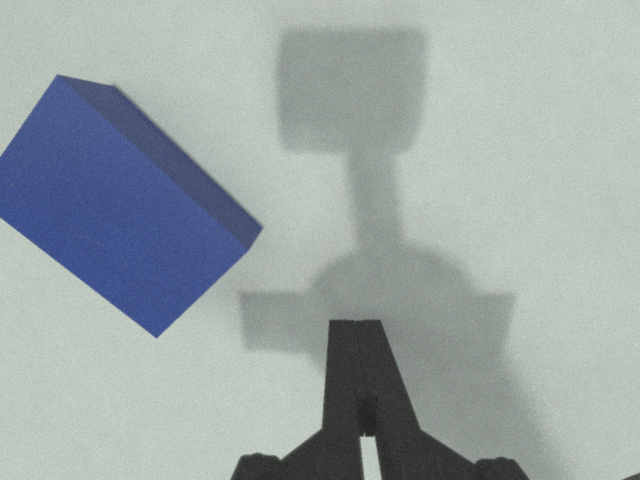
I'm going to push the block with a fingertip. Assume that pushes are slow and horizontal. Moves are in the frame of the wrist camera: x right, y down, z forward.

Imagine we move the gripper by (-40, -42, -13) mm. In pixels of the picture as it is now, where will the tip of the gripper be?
(226, 211)

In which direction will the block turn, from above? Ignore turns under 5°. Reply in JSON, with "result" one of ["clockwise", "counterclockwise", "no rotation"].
{"result": "counterclockwise"}
